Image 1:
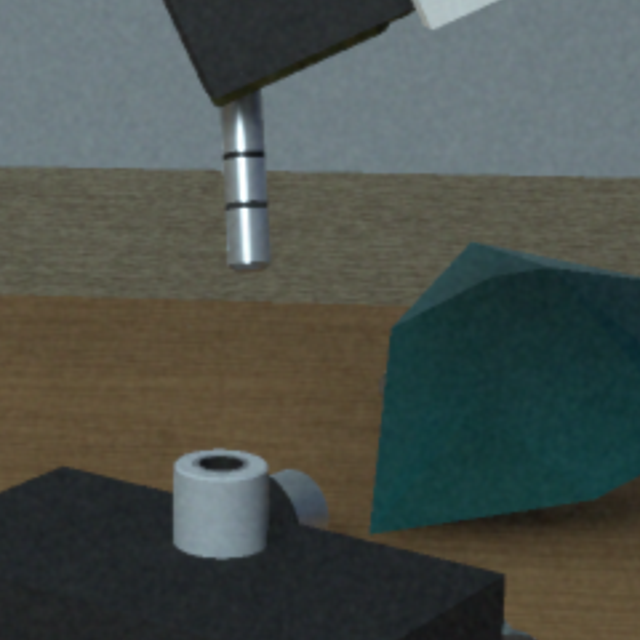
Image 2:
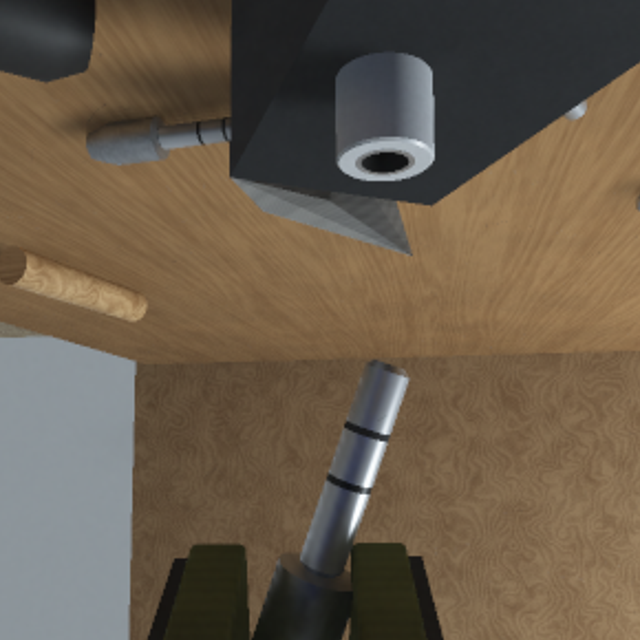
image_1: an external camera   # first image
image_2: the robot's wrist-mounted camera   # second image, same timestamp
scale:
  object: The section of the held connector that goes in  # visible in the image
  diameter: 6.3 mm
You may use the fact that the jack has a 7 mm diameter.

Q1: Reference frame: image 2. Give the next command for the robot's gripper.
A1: Swing the held connector's tail end 20 degrees right and 7 degrees to the near side, pivoting on its leading end. Move the held connector 4.0 mm to the far side. Then push it straight in.
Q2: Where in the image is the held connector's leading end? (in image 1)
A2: (249, 270)
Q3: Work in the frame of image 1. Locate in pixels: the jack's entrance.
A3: (221, 463)
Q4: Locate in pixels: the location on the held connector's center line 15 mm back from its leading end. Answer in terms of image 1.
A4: (244, 170)
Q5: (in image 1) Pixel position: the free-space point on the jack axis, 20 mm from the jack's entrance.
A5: (222, 336)
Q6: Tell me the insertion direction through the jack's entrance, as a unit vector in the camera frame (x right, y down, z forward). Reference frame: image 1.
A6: [0.02, 0.96, 0.27]
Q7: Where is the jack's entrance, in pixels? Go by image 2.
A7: (385, 162)
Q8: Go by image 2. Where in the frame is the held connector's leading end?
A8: (389, 364)
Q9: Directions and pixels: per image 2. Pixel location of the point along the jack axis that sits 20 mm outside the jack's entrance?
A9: (387, 296)
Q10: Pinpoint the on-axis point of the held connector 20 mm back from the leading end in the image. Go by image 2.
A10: (342, 502)
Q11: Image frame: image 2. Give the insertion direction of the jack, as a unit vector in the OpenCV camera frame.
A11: [-0.01, -0.99, 0.10]
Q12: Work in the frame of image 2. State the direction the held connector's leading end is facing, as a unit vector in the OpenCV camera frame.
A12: [0.32, -0.95, -0.05]
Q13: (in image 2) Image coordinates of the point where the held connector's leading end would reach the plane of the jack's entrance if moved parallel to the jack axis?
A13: (386, 150)
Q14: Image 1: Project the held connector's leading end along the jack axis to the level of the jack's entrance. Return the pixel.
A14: (247, 465)
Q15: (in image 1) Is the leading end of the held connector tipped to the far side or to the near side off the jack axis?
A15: near side
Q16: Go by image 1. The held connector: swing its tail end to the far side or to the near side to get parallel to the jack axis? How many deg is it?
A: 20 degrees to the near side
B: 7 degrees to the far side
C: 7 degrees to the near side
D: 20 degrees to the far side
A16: A
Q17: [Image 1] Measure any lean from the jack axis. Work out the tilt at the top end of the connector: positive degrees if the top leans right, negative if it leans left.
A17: -4°
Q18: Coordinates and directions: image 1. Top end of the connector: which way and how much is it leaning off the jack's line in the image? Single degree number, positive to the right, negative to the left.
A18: -4°
